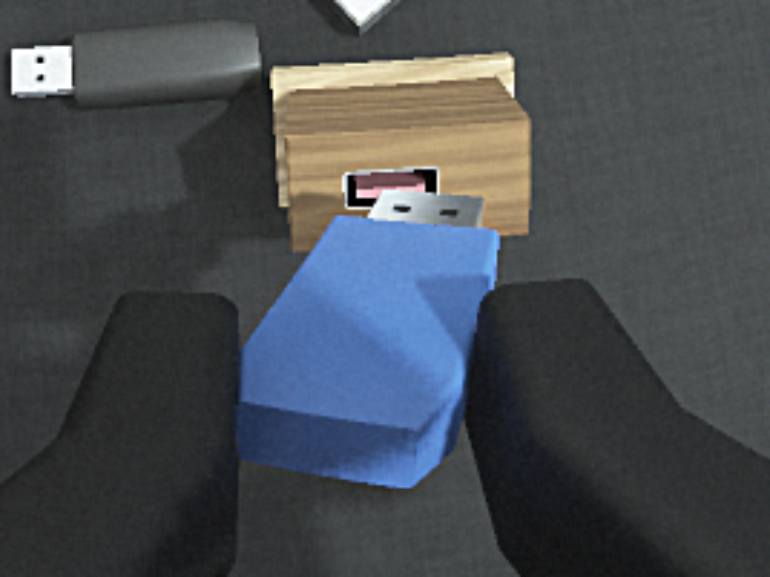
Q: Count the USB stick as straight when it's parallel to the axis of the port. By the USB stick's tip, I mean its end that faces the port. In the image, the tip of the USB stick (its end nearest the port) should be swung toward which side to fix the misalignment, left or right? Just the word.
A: left

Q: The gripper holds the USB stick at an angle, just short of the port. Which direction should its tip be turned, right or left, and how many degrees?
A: Left, 15.4 degrees

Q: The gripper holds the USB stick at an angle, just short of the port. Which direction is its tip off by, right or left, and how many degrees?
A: Right, 15.4 degrees

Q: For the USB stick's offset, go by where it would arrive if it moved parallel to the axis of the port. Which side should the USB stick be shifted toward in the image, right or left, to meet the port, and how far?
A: Left, 4.3 mm

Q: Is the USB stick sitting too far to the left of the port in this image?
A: No

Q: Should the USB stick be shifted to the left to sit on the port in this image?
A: Yes

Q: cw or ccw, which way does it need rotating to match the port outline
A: ccw

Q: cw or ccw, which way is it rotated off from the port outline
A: cw

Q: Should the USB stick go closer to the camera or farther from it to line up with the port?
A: Farther
